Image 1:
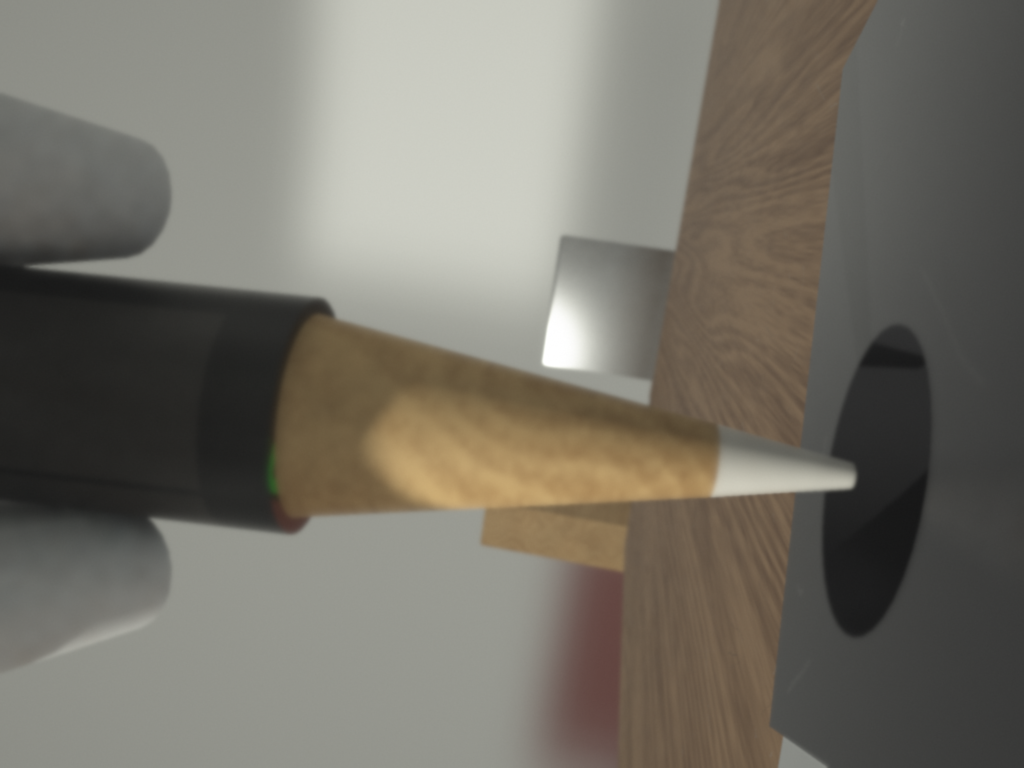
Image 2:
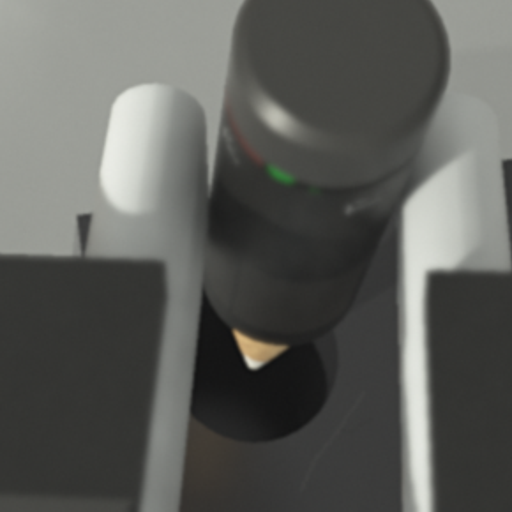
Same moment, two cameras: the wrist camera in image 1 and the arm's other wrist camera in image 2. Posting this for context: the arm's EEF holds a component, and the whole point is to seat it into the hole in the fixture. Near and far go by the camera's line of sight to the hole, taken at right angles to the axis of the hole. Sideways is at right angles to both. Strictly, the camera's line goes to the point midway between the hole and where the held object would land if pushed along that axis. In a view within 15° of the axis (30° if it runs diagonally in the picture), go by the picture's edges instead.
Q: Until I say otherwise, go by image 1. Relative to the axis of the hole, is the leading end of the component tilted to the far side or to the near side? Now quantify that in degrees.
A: 3° to the far side

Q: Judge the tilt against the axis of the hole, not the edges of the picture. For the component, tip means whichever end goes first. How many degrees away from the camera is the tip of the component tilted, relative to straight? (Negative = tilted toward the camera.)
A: 3°

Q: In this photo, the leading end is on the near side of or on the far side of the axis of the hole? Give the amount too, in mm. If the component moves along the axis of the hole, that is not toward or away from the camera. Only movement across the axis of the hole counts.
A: 1.6 mm to the near side

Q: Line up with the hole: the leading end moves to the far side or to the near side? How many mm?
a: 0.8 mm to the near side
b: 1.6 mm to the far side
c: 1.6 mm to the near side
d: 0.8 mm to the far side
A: b

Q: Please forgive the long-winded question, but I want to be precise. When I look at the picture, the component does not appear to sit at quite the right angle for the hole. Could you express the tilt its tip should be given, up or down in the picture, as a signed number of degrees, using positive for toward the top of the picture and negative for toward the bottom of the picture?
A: -3°

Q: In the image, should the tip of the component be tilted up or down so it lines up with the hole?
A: down

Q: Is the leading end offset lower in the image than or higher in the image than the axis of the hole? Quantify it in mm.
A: 0.0 mm
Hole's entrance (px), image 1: [868, 478]
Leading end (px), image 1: [850, 475]
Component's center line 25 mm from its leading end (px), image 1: [484, 434]
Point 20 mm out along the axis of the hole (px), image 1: [582, 429]
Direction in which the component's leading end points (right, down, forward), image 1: [0.99, 0.11, -0.05]
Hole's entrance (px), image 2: [252, 352]
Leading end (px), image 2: [254, 361]
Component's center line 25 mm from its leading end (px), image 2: [271, 300]
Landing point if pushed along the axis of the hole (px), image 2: [252, 365]
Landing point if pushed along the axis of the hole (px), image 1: [875, 479]

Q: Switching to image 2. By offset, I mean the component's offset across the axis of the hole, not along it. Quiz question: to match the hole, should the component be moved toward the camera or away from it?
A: Away from it

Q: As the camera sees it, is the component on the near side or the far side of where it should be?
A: the near side

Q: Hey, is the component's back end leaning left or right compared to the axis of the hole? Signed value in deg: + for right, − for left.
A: -2

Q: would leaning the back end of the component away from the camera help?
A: yes

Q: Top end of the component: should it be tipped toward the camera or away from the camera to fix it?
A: away
